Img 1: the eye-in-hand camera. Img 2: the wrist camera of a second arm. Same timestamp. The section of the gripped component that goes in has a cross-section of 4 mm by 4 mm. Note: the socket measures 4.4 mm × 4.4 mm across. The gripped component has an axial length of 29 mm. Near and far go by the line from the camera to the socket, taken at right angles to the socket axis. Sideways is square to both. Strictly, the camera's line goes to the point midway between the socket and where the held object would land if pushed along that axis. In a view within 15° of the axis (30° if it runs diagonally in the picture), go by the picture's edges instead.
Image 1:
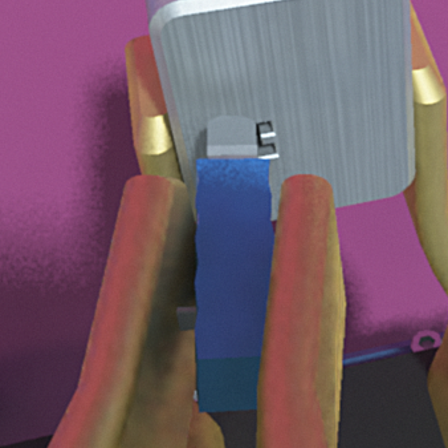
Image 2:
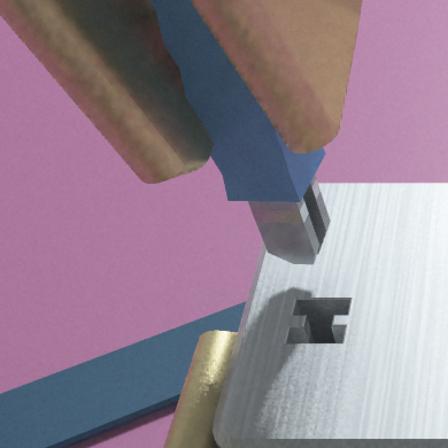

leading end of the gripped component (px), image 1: (231, 123)
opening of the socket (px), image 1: (250, 143)
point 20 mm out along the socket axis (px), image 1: (285, 316)
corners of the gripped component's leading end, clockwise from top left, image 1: (220, 115), (241, 115), (241, 131), (220, 131)
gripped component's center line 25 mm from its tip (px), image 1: (237, 341)
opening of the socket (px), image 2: (318, 320)
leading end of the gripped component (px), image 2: (306, 257)
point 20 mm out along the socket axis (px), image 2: (264, 131)
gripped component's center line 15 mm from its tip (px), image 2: (252, 104)
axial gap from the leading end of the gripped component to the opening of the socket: 2.1 mm
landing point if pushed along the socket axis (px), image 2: (311, 274)
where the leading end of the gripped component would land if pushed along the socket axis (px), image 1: (227, 107)
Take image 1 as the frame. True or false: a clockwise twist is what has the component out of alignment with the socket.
True
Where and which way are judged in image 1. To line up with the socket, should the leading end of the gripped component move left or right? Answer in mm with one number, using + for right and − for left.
1.3
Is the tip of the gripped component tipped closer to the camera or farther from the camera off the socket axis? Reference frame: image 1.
farther
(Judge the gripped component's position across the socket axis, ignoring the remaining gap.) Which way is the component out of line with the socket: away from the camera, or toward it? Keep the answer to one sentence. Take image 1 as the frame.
It is out of line toward the camera.
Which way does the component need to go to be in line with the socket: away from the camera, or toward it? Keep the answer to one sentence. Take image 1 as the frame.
It needs to go away from the camera.
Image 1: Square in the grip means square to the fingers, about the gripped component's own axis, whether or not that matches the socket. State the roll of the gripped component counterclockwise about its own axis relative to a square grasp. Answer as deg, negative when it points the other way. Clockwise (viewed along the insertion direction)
-7
